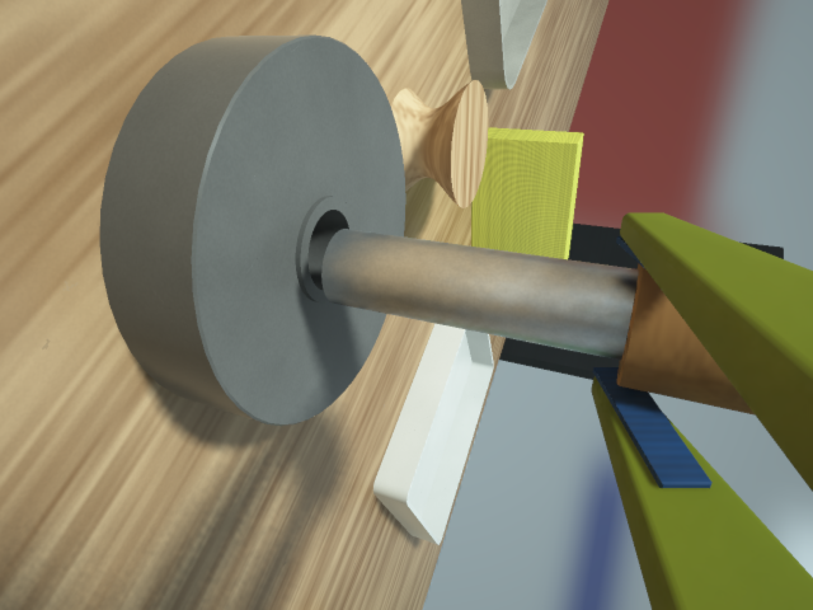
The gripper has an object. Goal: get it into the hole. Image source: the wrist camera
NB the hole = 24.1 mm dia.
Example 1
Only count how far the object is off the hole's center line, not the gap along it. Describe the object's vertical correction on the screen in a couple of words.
Move it up

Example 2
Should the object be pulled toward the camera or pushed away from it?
pushed

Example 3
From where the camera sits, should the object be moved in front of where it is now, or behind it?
behind
